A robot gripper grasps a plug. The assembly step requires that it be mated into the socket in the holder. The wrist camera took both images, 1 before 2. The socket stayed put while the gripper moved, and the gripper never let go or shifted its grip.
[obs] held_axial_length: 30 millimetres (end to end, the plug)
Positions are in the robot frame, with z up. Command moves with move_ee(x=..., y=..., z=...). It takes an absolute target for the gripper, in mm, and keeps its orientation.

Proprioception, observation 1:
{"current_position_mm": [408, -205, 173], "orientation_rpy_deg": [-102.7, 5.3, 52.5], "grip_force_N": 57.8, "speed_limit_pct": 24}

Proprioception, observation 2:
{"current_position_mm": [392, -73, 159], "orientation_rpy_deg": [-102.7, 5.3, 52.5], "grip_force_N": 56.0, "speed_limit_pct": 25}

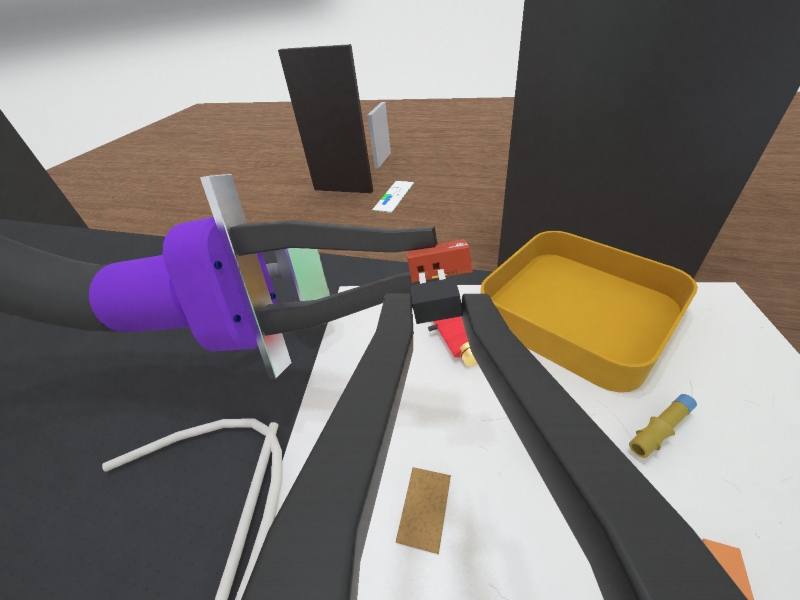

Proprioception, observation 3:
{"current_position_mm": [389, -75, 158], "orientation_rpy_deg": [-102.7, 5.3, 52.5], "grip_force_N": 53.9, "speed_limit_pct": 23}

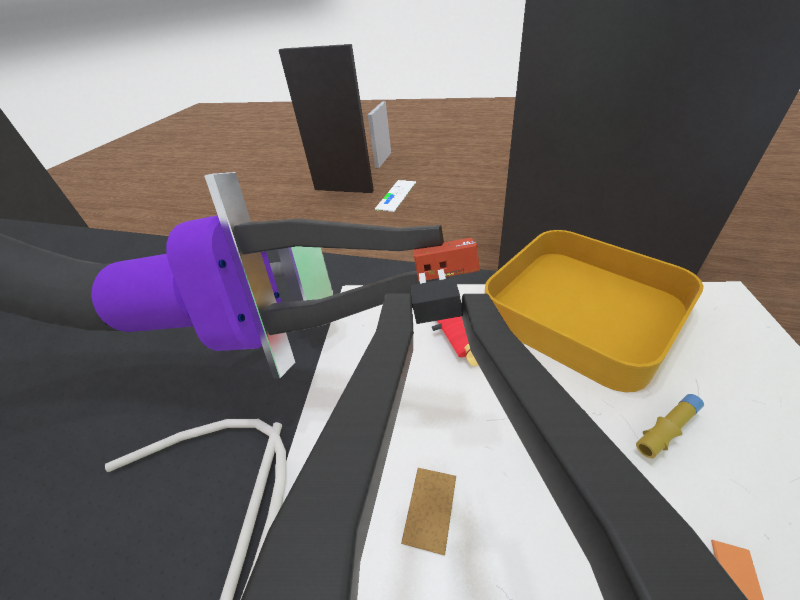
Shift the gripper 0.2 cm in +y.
move_ee(x=389, y=-73, z=158)
